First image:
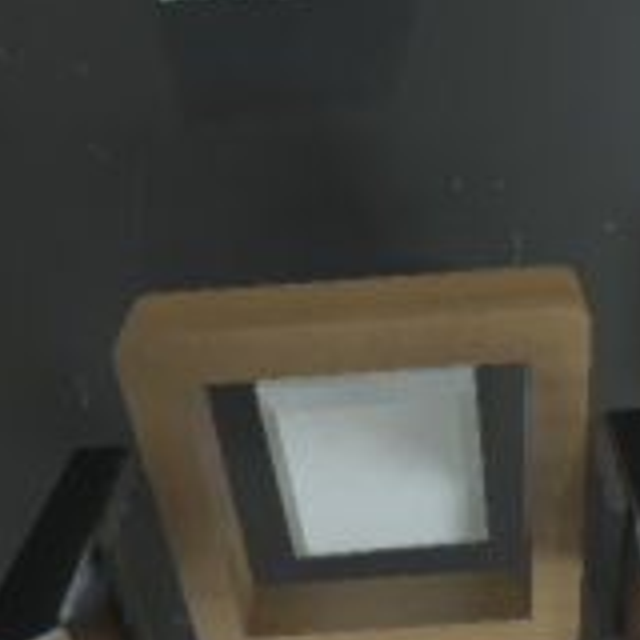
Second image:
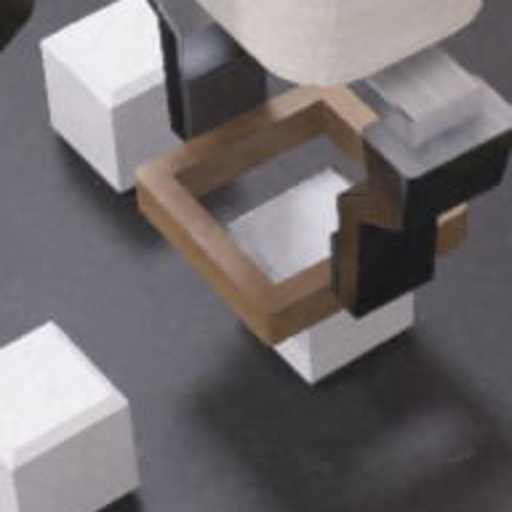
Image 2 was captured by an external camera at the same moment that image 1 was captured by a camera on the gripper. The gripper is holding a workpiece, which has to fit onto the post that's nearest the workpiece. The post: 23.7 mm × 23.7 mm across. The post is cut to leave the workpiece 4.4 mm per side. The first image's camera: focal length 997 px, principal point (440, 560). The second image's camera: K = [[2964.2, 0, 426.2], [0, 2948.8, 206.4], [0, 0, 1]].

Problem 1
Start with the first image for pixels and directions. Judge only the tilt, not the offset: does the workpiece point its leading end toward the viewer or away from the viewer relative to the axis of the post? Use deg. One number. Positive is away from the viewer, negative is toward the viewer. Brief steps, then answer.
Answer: If it were straight, the workpiece would be seen about 34° from end-on
It's seen about 34° from end-on
Its back end leans 34 - 34 = 0°
Answer: 0
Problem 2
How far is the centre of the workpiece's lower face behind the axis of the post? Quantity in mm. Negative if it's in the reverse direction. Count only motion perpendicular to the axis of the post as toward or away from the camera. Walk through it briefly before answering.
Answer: The first image: leading end at (374, 465), post at (378, 480)
The second image: leading end at (301, 223), post at (320, 224)
Let g be the gap along the axis, d the offset away from the first image's camera, and s the offset to the right in the first image
s ≈ -0.5 mm
In the first image it looks -1.6 mm out along the axis: 0.58 g + 0.82 d = -1.6
In the second image it looks -3.3 mm across the axis (right is positive): 0.9 d - 0.44 s = -3.3
Solving: g = 2.8 mm, d = -3.9 mm
Answer: -3.9
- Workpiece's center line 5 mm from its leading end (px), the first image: (374, 492)
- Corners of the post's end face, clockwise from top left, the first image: (276, 414), (457, 396), (471, 539), (308, 554)
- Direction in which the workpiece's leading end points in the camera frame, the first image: [-0.03, -0.64, 0.77]
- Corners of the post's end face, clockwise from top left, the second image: (243, 217), (330, 168), (397, 230), (308, 281)
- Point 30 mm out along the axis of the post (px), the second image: (315, 105)
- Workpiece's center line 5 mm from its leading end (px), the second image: (300, 203)
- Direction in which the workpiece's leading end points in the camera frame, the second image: [0.00, 0.69, 0.73]
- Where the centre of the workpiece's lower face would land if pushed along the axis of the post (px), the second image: (302, 233)
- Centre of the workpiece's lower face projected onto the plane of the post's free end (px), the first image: (375, 451)
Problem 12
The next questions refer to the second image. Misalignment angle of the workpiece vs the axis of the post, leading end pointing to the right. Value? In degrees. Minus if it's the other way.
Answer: 0
